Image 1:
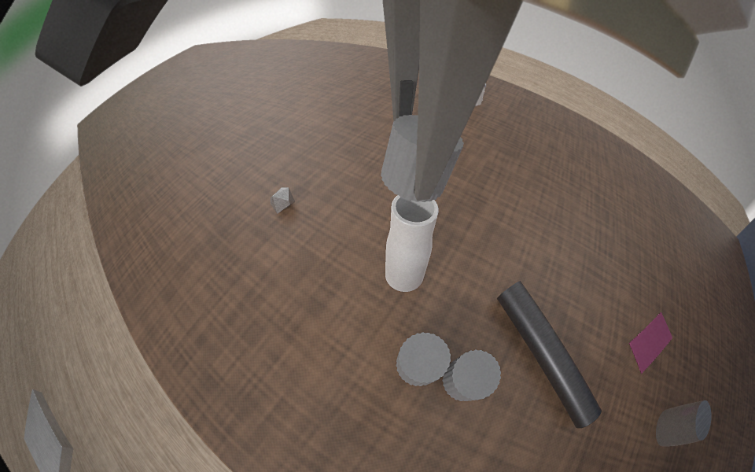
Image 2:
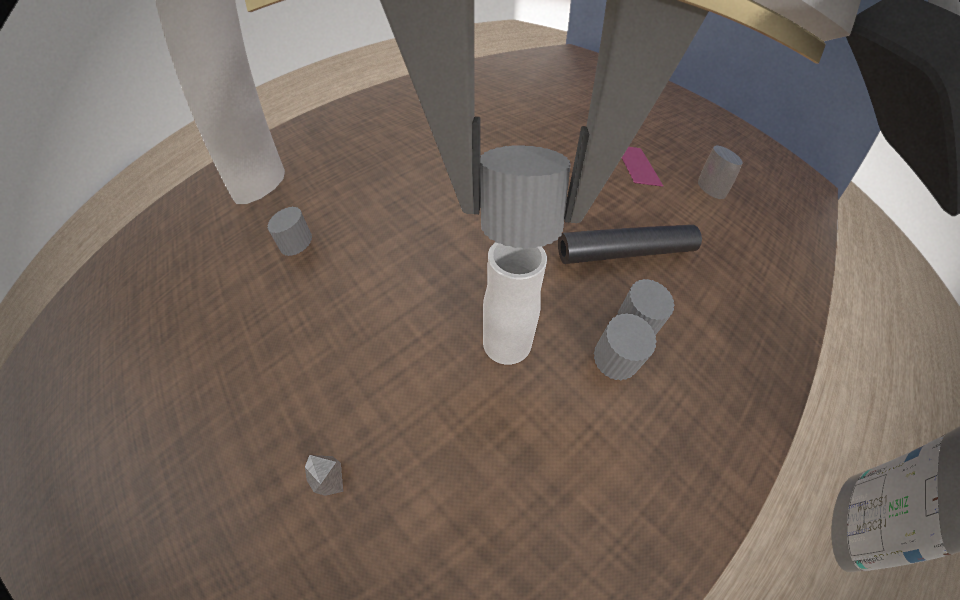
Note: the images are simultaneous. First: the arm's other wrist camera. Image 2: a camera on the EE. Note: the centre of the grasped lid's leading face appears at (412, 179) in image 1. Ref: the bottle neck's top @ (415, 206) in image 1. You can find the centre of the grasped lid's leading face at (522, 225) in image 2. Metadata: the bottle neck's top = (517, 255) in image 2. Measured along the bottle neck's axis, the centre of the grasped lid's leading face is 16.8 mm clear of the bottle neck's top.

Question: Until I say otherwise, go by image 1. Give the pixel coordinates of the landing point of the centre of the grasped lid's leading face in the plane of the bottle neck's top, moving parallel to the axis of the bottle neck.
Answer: (409, 208)

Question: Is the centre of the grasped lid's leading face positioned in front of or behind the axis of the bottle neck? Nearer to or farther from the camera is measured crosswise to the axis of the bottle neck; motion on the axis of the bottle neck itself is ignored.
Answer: In front

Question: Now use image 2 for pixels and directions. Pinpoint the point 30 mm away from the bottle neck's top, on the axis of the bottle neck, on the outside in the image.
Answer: (525, 185)

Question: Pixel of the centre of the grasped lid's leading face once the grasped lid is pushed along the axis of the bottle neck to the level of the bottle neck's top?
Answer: (518, 261)

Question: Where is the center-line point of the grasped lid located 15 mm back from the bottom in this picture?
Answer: (524, 180)

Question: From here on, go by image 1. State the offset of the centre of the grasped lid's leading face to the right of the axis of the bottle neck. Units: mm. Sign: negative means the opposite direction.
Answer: -2.5

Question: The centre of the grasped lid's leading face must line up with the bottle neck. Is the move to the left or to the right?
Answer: Right

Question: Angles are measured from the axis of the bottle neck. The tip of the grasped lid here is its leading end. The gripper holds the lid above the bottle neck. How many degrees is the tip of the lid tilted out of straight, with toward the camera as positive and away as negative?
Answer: +6.4°

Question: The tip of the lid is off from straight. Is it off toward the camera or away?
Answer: toward

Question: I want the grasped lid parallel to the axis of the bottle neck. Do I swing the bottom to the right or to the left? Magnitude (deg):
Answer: Right, 9.6°

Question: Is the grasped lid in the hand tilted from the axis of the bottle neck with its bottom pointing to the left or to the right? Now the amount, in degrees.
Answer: Left, 9.6°

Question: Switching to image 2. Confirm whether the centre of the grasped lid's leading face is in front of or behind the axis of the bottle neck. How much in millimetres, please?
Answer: In front, 2.7 mm

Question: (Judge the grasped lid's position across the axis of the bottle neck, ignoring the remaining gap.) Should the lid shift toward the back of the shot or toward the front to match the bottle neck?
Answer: Toward the back
